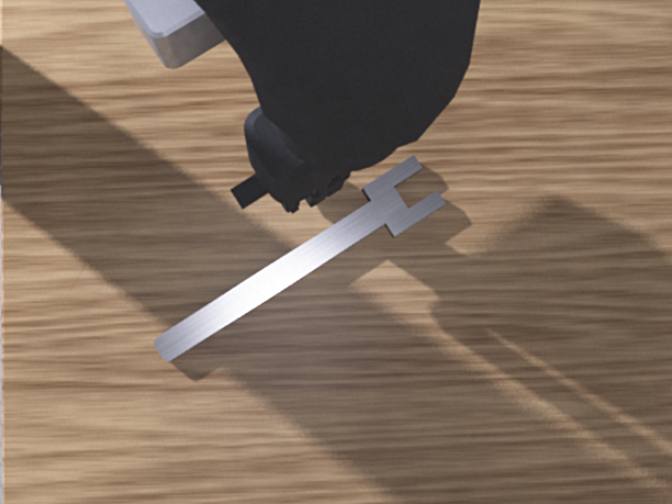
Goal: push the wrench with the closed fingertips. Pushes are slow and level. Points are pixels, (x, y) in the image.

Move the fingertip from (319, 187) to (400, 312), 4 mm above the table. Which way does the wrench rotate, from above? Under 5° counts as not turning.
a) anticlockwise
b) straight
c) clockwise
c
